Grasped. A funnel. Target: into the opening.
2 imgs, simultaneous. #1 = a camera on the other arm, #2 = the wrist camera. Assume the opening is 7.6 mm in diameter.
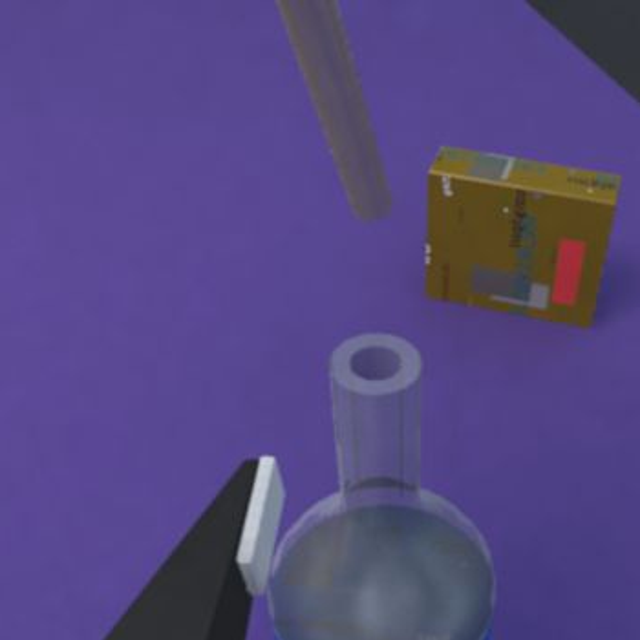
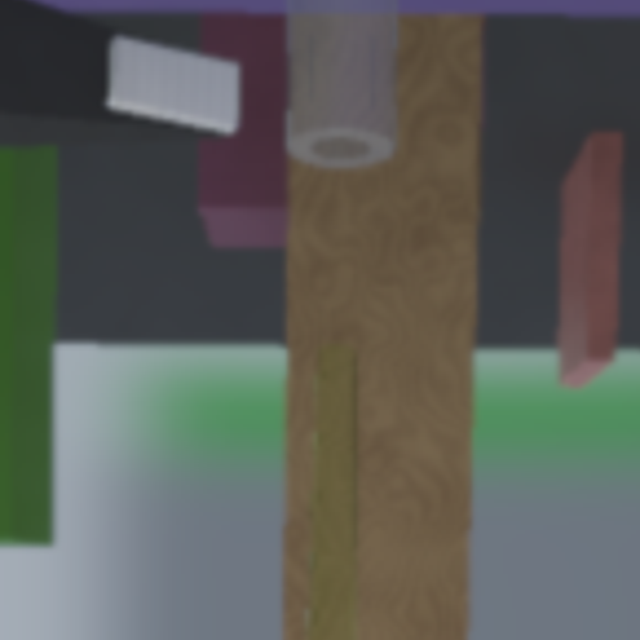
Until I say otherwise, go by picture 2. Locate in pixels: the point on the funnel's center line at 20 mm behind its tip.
(334, 504)
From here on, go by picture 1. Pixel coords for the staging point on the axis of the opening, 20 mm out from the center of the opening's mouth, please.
(371, 244)
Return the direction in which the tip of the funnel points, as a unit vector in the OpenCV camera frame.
[0.18, 0.61, 0.77]
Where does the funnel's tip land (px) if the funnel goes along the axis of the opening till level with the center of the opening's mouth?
(378, 362)
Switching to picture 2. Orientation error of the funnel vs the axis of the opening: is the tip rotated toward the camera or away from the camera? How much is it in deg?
14° away
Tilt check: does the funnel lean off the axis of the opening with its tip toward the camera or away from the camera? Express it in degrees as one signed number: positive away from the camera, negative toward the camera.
14
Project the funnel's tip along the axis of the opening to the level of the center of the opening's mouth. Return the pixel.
(340, 150)
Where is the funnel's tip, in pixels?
(337, 352)
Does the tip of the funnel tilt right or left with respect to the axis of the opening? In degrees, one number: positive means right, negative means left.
0
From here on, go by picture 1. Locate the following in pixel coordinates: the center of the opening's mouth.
(375, 363)
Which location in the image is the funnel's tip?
(373, 208)
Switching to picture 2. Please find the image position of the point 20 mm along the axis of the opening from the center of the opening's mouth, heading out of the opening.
(338, 310)
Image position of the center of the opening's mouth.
(340, 148)
